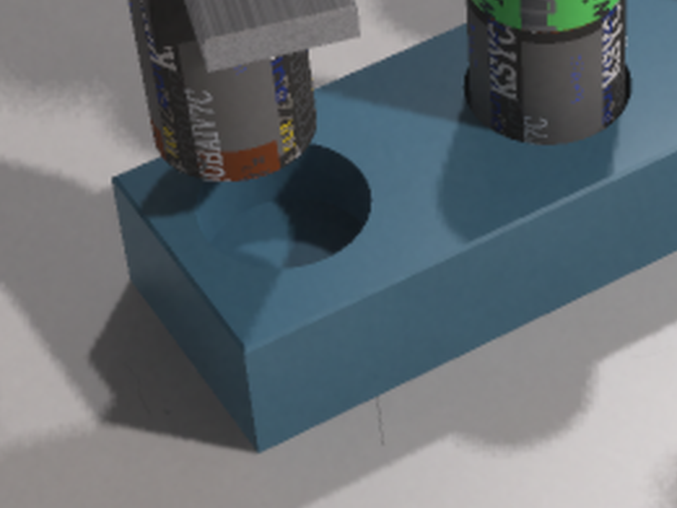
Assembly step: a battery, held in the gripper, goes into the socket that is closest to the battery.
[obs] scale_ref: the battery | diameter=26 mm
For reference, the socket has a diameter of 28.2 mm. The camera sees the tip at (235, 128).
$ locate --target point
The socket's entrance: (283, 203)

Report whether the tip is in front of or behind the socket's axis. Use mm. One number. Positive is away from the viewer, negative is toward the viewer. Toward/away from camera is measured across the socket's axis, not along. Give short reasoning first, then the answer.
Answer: Tip at (235, 128), socket at (283, 203)
Gap along the axis ≈ 10.7 mm
Pushed straight in, it lands at (242, 175)
Its miss has a component of 32.9 px away from the viewer
Scale that way ≈ 4.47 px/mm
Offset = 32.9 / 4.47 = 7.4 mm
Final answer: +7.4

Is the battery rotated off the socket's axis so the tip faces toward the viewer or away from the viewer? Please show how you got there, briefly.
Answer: Tip at (235, 128)
10 mm back along its center line: (228, 80)
If it were straight, that would be at (229, 83)
The difference has a component of 3.5 px away from the viewer
At about 4.46 px/mm, that's 3.5 / 4.46 = 0.8 mm
Its rear end leans asin(0.8 / 10) = 5° that way, so its tip points toward the viewer
Final answer: toward
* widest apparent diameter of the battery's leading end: 164 px
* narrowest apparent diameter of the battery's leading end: 105 px
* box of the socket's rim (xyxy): [196, 141, 370, 268]
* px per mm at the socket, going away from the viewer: 4.5
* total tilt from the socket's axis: 5 degrees
